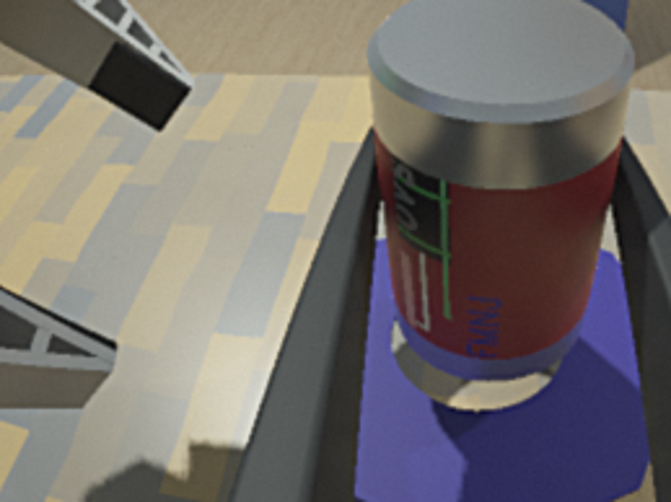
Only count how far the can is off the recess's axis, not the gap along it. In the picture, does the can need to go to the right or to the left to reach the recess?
It needs to go to the left.

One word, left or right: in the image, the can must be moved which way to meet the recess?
left

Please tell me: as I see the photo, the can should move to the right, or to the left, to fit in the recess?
To the left

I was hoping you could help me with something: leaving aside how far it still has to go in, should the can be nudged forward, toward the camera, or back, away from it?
back
